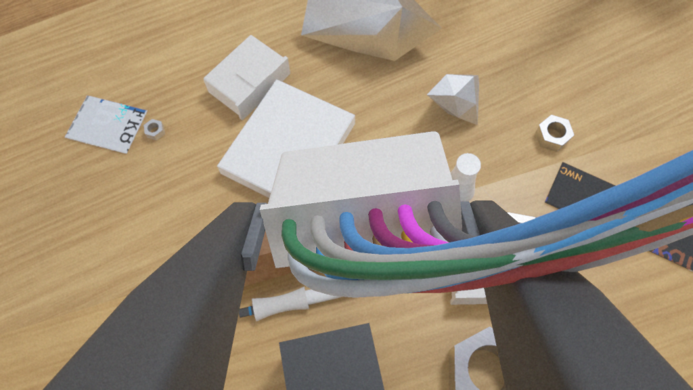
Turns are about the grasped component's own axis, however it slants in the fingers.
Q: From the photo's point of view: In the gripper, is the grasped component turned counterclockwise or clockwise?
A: Counterclockwise

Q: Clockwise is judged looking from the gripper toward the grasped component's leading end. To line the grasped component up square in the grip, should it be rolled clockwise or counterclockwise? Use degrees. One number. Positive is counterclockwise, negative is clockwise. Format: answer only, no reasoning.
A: -8.0

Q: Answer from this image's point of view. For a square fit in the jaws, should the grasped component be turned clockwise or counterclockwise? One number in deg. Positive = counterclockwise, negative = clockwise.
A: -8.0

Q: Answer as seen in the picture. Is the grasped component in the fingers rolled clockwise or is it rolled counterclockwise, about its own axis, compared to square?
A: Counterclockwise
